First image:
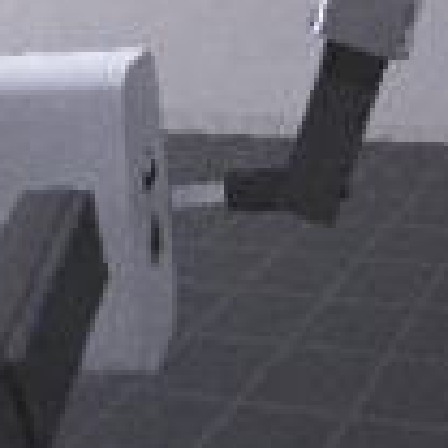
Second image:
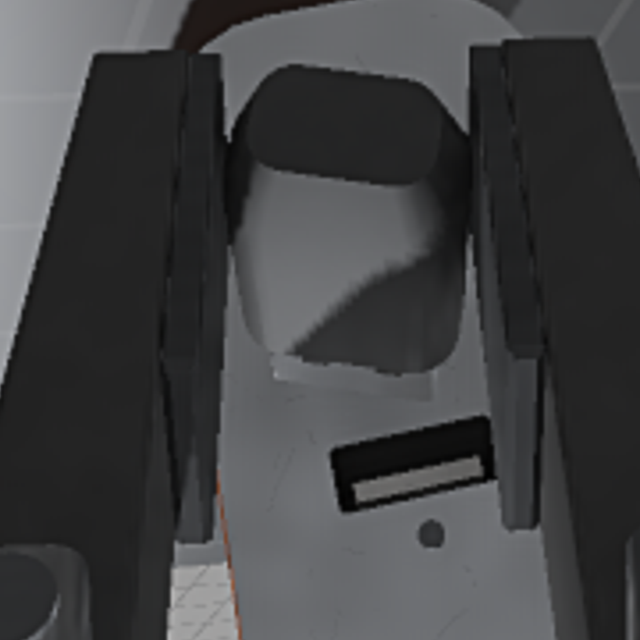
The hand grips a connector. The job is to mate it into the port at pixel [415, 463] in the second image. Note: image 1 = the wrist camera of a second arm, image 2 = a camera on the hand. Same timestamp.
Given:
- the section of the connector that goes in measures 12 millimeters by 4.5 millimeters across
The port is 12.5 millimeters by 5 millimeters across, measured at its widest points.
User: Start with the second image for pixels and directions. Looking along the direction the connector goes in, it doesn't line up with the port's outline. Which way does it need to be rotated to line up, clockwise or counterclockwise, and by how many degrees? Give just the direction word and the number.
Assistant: counterclockwise 21
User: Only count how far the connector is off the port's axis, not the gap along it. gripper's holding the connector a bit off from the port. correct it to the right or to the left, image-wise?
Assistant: to the right
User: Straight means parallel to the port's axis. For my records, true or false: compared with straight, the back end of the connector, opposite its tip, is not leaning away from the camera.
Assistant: True
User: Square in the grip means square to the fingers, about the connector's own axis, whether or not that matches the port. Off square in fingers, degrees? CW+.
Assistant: +11°
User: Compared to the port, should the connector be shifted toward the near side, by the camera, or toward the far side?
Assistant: Toward the near side, 6.0 mm.
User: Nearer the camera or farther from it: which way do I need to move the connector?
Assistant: Nearer the camera.
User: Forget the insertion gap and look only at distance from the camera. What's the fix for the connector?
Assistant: Move it toward the camera.
